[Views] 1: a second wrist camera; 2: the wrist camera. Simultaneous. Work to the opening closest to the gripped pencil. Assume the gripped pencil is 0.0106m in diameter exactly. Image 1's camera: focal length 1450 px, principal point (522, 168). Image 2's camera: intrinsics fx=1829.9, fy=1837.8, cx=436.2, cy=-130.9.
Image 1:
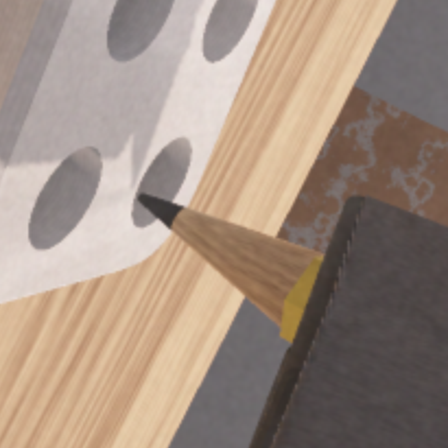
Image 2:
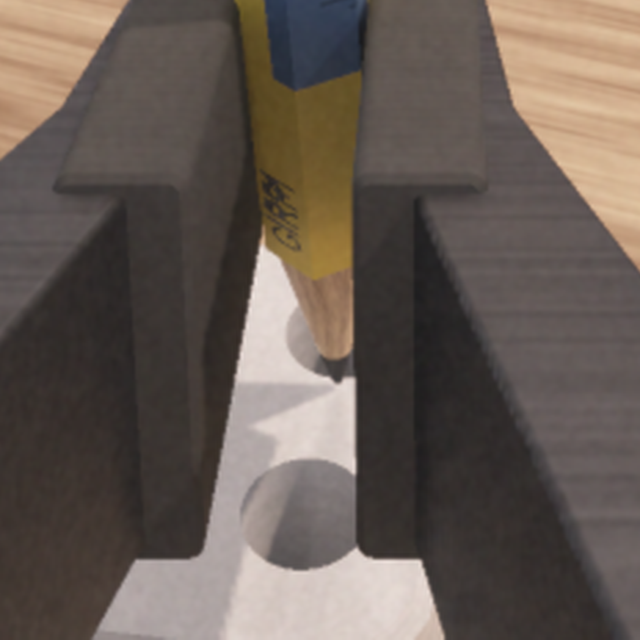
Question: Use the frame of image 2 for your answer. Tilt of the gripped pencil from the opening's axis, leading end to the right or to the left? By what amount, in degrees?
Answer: 1.4° right

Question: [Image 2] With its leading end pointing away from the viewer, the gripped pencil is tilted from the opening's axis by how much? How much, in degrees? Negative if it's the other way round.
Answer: +7.0

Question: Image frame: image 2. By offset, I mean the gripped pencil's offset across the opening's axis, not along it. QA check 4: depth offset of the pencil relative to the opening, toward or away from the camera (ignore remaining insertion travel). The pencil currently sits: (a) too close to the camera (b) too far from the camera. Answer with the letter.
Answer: a

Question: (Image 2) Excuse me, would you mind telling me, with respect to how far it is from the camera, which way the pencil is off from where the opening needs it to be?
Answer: Too near the camera

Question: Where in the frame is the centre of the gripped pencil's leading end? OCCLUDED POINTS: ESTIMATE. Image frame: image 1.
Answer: (140, 197)

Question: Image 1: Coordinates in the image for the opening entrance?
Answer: (162, 182)

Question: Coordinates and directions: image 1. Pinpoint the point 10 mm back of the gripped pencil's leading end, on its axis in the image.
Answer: (213, 239)

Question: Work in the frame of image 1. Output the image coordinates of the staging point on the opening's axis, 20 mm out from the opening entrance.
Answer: (314, 261)

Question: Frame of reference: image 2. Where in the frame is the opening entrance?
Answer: (344, 331)

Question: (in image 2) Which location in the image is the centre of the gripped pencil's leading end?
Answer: (337, 379)

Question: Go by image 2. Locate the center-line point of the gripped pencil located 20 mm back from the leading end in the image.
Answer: (326, 248)

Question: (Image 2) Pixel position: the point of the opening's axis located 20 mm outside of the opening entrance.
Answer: (338, 180)

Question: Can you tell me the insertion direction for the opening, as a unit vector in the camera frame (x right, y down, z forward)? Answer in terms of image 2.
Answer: [0.00, 0.82, 0.57]

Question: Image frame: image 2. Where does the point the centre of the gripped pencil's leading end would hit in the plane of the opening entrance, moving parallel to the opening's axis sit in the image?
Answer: (338, 388)

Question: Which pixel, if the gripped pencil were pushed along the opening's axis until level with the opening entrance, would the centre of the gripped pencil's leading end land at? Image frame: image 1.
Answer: (131, 192)

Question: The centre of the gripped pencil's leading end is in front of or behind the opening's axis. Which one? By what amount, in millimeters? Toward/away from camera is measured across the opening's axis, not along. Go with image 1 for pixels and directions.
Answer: 6 mm in front

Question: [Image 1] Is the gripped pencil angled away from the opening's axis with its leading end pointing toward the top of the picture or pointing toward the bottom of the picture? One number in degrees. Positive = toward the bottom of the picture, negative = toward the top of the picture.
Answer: -2.1

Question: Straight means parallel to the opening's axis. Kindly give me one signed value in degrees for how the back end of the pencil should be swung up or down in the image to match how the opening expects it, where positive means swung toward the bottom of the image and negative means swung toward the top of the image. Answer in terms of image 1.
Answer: -2.1°
